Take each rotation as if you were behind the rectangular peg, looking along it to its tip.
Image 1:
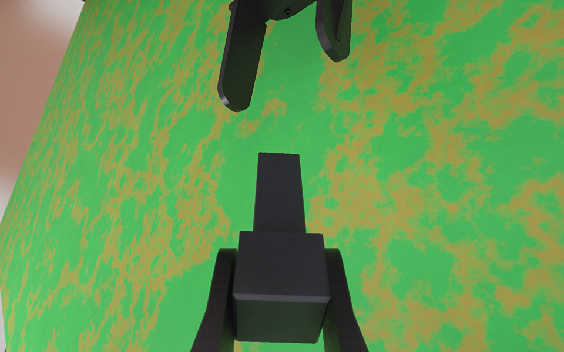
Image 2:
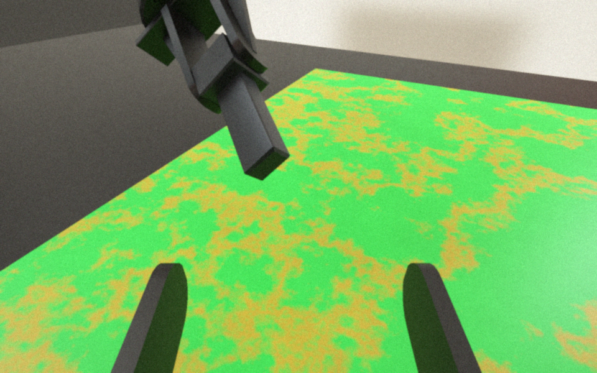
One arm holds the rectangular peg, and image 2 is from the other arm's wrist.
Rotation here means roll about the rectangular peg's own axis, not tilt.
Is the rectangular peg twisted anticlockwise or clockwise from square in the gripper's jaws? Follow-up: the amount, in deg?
Clockwise, 4°
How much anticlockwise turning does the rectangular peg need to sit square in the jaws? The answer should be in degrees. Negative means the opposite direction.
+4
